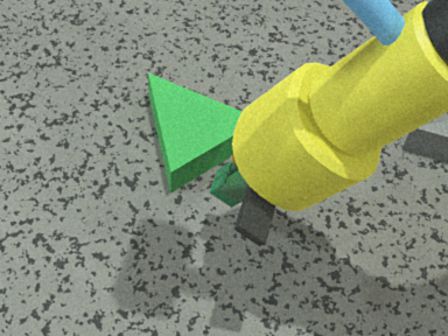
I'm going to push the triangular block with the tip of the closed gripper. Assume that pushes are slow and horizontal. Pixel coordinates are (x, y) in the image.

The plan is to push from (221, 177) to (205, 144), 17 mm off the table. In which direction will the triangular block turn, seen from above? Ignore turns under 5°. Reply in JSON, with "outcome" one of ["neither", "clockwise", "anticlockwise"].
{"outcome": "neither"}
